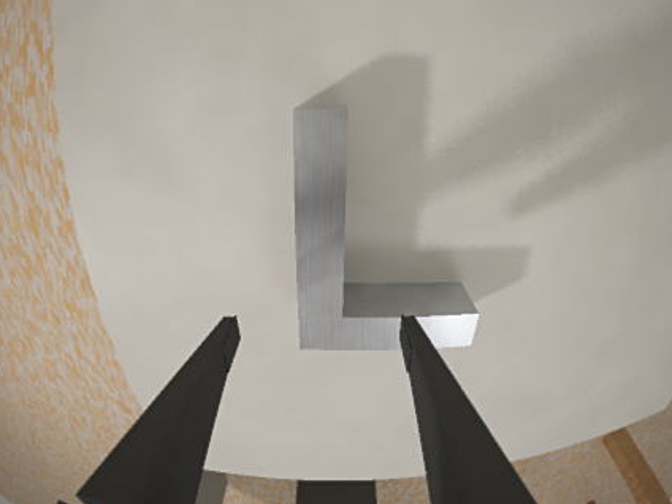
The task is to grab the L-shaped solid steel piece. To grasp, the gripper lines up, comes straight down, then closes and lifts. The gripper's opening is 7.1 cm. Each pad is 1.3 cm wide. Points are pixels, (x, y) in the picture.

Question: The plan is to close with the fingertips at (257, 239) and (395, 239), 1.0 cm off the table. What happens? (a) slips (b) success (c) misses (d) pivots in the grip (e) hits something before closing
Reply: b
